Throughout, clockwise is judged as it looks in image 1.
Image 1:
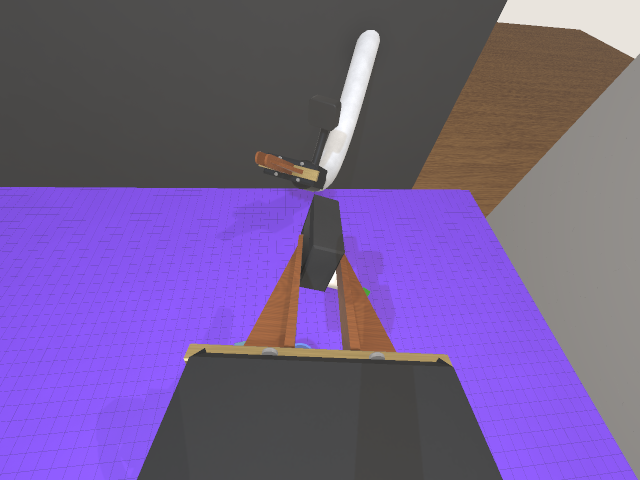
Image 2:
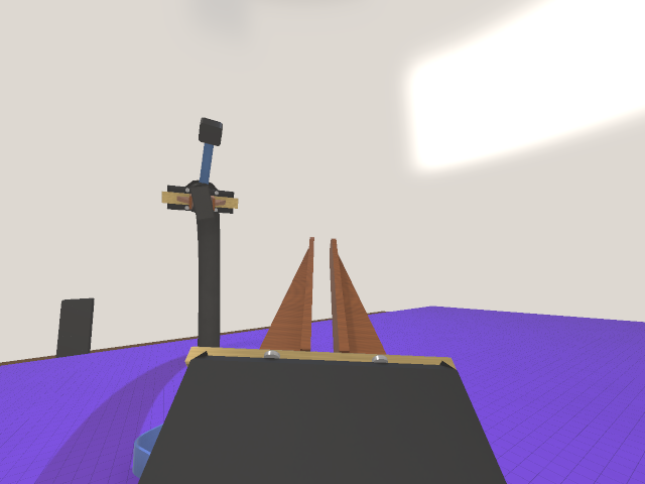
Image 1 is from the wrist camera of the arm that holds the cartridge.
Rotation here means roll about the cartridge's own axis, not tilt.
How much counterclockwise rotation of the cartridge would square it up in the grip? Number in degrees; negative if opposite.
13
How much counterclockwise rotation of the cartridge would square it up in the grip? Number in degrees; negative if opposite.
13
